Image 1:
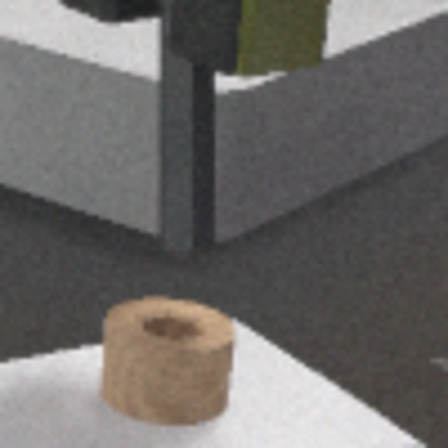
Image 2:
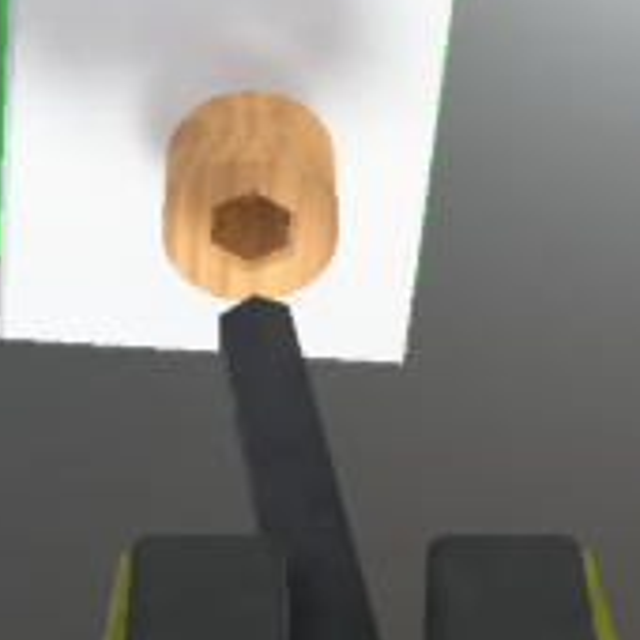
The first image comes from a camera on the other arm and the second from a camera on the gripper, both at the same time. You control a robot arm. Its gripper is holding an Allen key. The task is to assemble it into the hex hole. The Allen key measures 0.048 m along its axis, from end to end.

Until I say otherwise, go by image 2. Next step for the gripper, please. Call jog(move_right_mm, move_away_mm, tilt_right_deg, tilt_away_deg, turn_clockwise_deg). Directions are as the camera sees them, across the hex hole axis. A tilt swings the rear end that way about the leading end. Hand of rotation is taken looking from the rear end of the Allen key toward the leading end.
jog(-0.3, -1.4, -11, -3, 5)
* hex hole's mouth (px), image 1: (171,324)
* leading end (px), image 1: (186,251)
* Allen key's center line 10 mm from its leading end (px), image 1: (187,159)
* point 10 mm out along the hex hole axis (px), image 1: (179,239)
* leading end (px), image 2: (252,321)
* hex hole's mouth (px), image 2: (250,232)
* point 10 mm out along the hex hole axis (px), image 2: (249,323)
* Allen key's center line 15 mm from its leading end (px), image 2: (293,487)
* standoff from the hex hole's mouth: 8 mm
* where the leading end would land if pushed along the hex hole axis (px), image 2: (253,245)
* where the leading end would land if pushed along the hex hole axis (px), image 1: (179,321)
